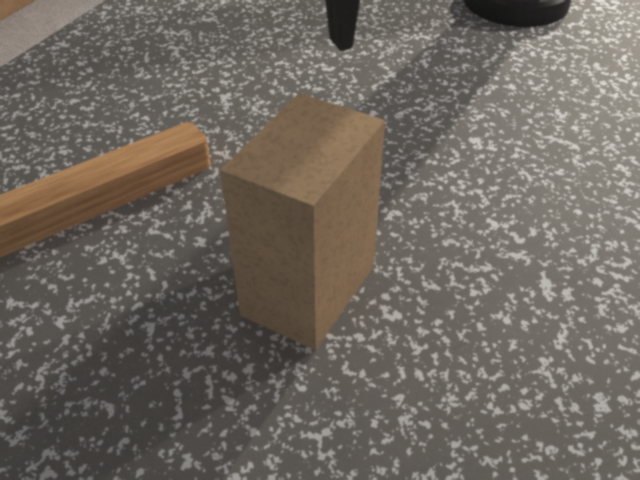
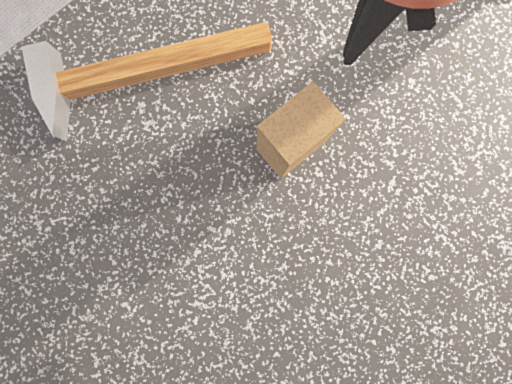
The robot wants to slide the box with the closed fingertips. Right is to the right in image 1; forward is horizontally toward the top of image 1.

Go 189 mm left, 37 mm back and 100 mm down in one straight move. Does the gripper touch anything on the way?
Yes
